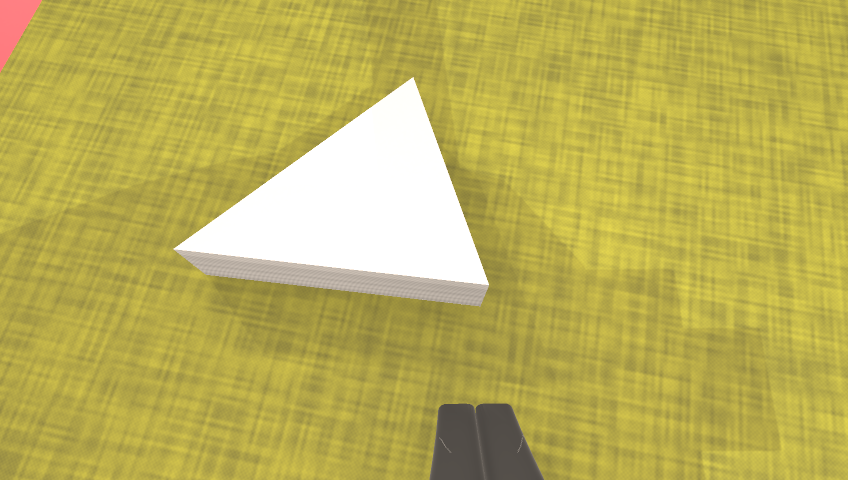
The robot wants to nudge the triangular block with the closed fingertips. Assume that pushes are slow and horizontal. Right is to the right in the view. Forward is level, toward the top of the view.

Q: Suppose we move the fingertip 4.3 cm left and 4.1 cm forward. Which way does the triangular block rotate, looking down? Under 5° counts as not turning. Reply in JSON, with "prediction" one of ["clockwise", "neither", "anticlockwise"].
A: {"prediction": "clockwise"}

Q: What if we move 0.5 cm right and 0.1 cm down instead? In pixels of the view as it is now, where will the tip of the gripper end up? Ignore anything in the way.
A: [500, 412]
